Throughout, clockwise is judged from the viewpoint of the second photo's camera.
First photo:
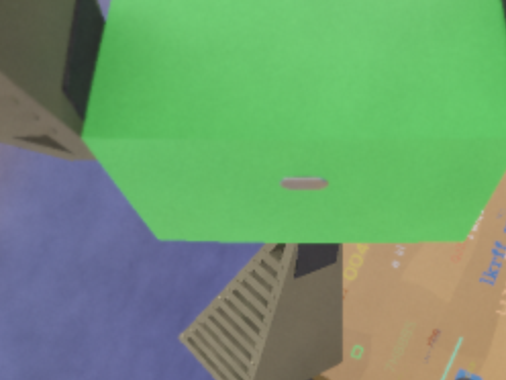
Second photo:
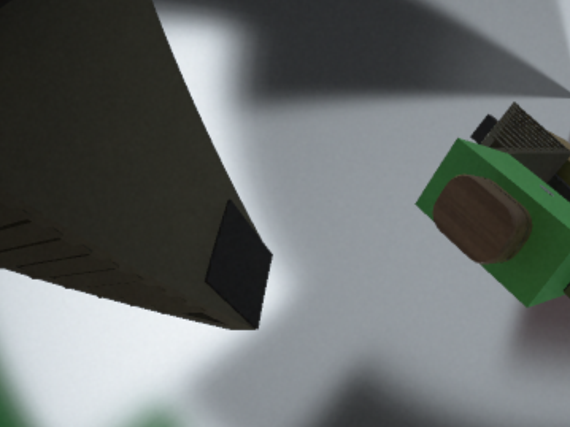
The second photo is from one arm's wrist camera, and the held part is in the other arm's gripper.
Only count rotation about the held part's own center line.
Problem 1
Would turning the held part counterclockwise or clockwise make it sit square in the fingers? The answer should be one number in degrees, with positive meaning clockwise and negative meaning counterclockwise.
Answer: 5
